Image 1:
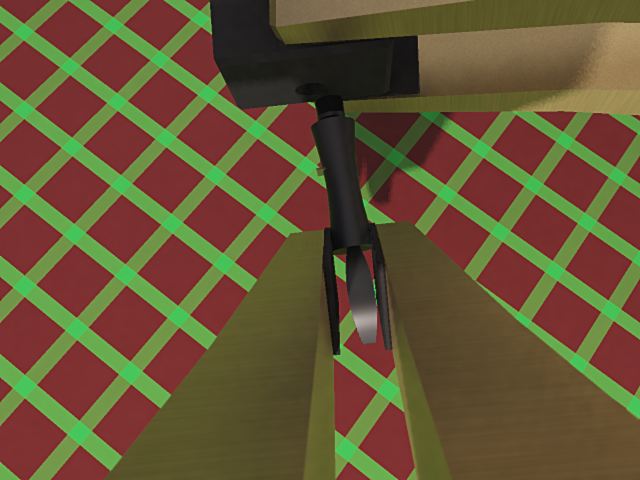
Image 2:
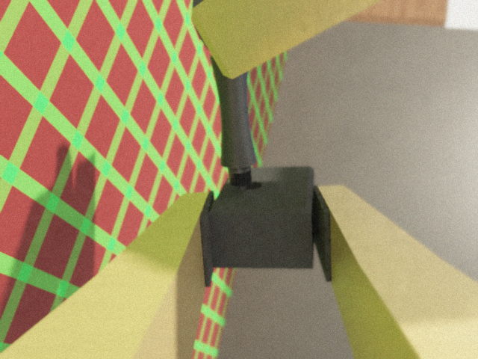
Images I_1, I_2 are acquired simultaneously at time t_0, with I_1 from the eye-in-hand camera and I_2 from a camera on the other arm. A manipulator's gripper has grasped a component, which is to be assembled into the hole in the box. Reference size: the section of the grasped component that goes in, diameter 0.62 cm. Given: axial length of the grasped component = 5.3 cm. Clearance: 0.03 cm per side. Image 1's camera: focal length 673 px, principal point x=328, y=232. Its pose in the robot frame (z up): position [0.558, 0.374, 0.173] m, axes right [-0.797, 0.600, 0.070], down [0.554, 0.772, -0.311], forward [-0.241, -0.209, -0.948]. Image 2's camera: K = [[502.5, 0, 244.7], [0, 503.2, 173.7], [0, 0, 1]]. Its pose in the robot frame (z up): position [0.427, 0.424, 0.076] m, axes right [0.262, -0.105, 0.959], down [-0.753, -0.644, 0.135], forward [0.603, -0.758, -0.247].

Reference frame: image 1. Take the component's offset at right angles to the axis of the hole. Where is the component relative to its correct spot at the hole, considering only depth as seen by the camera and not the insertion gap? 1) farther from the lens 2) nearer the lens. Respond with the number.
1
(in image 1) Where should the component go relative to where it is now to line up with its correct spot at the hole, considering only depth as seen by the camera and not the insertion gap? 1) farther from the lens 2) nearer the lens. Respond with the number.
2
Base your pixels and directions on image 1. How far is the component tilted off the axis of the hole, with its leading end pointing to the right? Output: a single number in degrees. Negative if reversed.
-3.5
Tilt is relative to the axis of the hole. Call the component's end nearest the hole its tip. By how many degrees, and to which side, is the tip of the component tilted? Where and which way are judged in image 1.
3.5° to the left
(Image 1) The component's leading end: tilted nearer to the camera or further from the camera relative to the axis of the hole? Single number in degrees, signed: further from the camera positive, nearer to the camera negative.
0.2
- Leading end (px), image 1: x=328, y=100
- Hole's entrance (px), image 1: x=311, y=89
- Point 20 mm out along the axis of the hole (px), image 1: x=319, y=178
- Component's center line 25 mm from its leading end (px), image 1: x=346, y=210
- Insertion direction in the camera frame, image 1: [-0.09, -0.98, 0.19]
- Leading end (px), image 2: x=240, y=182
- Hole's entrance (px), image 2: x=249, y=185
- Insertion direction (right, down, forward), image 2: [0.07, 0.95, 0.31]
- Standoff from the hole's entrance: 0.0021 m
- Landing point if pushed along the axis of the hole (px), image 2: x=240, y=189
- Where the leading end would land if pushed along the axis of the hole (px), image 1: x=327, y=91
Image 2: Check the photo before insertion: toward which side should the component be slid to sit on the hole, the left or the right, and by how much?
The right, 2.3 mm
